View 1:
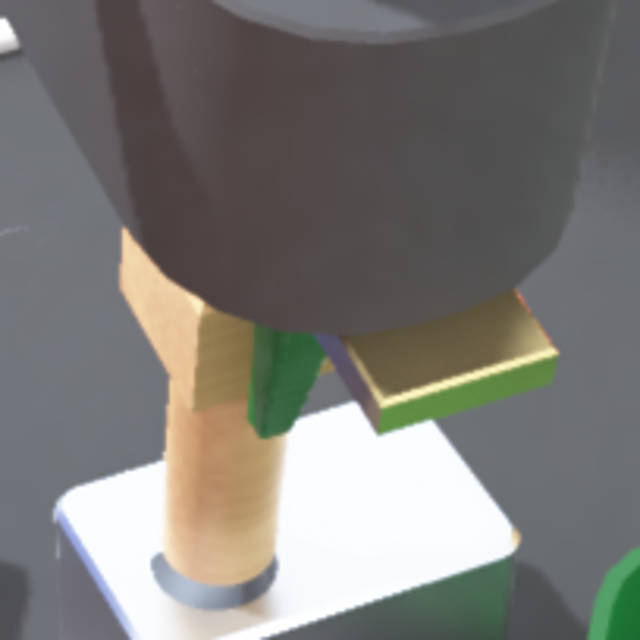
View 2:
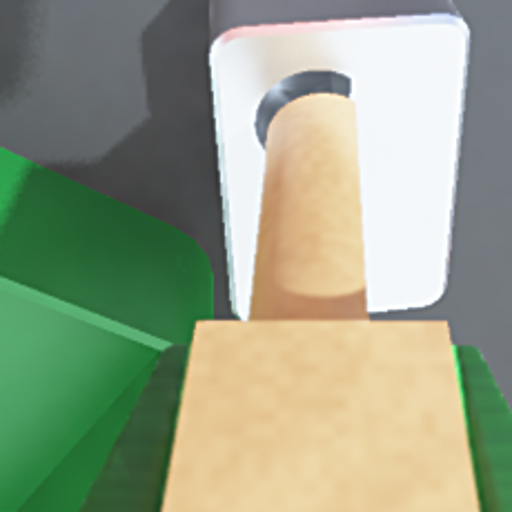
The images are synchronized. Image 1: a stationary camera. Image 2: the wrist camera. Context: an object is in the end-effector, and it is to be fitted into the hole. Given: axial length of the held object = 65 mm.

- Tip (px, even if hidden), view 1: (218, 543)
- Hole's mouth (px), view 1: (214, 564)
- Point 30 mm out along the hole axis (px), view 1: (215, 408)
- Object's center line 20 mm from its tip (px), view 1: (226, 453)
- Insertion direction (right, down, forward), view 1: [-0.01, 0.71, 0.70]
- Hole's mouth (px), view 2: (314, 121)
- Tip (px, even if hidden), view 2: (323, 137)
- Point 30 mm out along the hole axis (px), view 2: (344, 261)
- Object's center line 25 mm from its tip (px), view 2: (322, 255)
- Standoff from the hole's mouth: 3.0 mm
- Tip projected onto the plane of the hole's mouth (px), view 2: (320, 125)
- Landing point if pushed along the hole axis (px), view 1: (218, 558)

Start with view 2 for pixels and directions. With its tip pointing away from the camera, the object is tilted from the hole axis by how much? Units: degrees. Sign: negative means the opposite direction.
2

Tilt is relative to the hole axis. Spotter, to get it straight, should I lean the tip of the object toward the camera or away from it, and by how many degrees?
Toward the camera, 2°

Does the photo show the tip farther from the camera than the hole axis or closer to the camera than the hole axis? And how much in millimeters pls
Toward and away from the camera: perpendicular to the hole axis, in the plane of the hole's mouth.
1.1 mm farther

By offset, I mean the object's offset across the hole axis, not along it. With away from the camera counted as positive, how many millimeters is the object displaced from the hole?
1.1 mm

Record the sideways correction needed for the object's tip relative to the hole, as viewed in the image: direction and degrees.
Left, 7°

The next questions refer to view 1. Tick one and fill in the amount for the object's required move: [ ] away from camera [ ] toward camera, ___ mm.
Toward camera, 1.3 mm
